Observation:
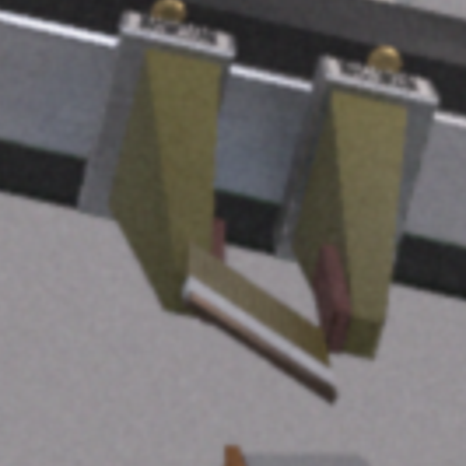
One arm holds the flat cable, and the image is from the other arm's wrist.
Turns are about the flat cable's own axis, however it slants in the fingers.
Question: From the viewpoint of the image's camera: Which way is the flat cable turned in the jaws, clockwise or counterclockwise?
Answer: Clockwise

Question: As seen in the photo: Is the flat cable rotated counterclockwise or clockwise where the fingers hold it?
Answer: Clockwise

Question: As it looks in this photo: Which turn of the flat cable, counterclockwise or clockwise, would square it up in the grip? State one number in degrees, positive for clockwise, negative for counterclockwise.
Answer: -21
